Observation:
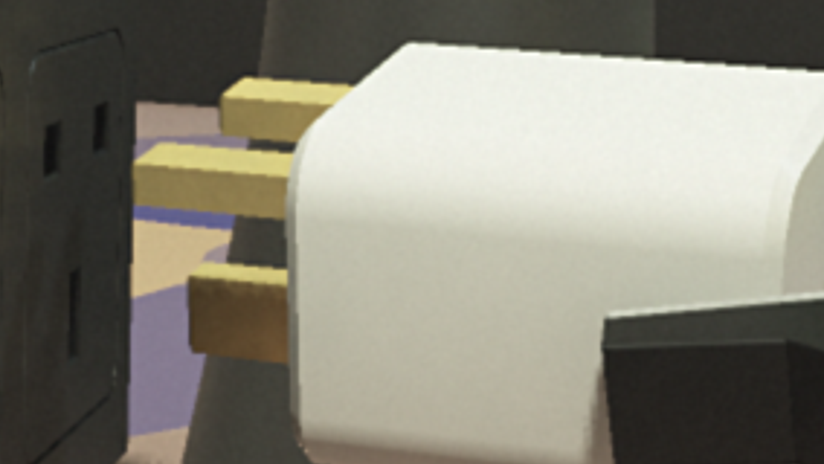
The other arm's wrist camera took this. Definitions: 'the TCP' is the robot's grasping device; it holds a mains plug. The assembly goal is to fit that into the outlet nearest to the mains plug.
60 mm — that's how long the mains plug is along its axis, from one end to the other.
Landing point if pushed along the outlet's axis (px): (81, 228)
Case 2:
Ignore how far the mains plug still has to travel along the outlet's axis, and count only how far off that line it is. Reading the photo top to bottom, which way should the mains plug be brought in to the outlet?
Toward the bottom
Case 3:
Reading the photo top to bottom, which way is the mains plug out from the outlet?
Toward the top
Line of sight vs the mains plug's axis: 69°
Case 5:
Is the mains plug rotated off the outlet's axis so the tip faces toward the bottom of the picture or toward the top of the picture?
Up
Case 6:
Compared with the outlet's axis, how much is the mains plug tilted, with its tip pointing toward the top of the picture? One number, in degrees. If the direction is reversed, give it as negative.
2
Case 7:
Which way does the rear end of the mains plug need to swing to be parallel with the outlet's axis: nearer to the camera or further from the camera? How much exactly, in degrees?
Further, 12°
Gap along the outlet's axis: 10.8 mm
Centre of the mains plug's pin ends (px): (190, 233)
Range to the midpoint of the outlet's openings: 27.7 cm
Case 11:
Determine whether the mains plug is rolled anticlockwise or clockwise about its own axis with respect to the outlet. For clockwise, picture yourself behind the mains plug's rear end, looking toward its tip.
Anticlockwise
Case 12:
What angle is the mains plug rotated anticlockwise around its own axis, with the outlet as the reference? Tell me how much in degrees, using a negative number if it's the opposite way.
12
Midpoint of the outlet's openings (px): (76, 239)
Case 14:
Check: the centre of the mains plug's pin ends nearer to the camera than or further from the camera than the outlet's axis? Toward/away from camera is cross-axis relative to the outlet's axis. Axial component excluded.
Further
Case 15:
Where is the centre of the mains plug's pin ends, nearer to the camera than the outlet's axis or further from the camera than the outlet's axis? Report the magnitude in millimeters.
Further, 2.2 mm
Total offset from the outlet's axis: 2.4 mm
